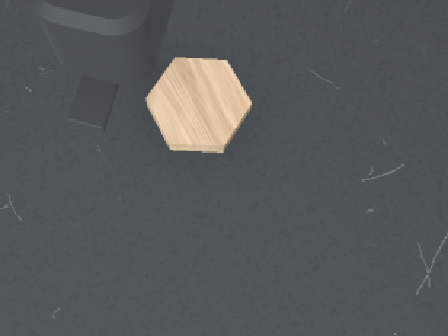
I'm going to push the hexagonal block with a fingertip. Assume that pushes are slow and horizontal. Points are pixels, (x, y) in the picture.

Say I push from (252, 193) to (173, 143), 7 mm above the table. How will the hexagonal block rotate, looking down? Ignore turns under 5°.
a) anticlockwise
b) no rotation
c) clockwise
c
